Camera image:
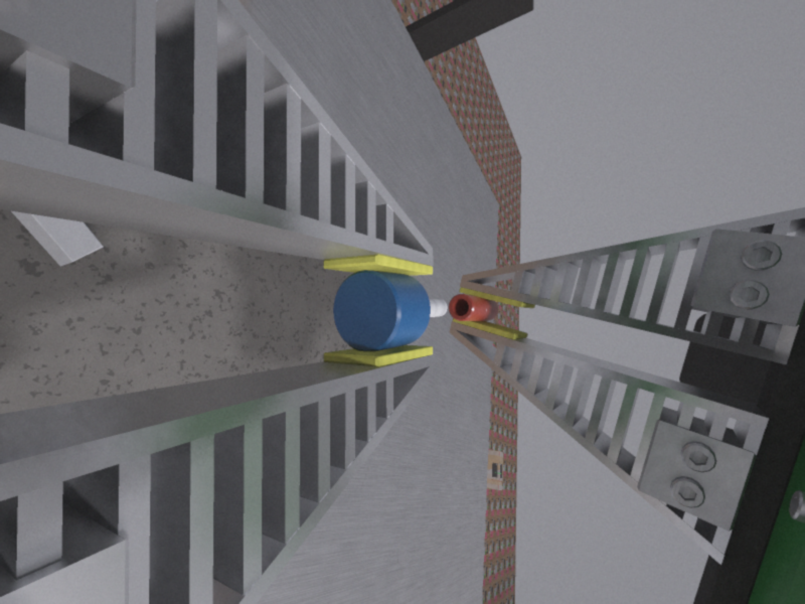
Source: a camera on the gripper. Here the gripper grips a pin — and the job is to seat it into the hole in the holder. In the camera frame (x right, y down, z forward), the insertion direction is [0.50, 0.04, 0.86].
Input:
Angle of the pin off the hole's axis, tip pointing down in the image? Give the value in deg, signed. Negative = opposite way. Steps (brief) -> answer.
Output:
Tip at (438, 307)
30 mm back along its center line: (371, 311)
If it were straight, that would be at (370, 302)
The difference has a component of 8.4 px down in the image
At about 5.44 px/mm, that's 8.4 / 5.44 = 1.5 mm
Its back end leans asin(1.5 / 30) = 3° that way, so its tip points up in the image
Final answer: -3
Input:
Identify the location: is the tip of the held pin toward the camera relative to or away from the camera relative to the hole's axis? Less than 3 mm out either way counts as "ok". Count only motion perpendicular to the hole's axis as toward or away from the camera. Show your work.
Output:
Tip at (438, 307), hole at (460, 307)
Gap along the axis ≈ 11.9 mm
Pushed straight in, it lands at (456, 308)
Its miss has a component of 3.7 px away from the camera
Scale that way ≈ 3.38 px/mm
Offset = 3.7 / 3.38 = 1.1 mm
Final answer: ok
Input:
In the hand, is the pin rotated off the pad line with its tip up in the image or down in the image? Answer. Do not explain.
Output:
up
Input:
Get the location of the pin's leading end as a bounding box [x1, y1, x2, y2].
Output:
[430, 298, 447, 316]
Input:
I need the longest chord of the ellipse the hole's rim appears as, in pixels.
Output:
18 px
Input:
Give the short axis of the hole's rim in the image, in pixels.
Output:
16 px
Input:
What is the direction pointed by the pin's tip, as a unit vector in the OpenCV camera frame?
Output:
[0.50, -0.01, 0.87]
